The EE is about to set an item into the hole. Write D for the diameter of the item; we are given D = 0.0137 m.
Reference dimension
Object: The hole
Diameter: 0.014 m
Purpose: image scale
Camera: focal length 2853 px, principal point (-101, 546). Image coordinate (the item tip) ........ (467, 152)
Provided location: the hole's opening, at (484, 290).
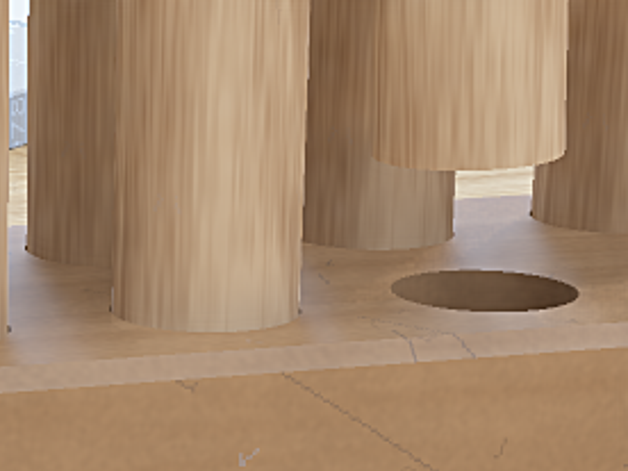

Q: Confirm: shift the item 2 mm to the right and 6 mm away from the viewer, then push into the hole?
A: No. Tilt the item's back end 2.3° to the right, pivoting on its tip. Then make that move, and guide it straight in.
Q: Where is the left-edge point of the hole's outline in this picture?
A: (390, 287)
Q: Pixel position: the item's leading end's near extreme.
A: (466, 170)
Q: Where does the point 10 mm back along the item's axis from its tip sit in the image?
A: (469, 13)
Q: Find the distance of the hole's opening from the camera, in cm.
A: 22.0 cm
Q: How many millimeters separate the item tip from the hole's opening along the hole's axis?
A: 11 mm
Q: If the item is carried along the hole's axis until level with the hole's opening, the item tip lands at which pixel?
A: (459, 306)
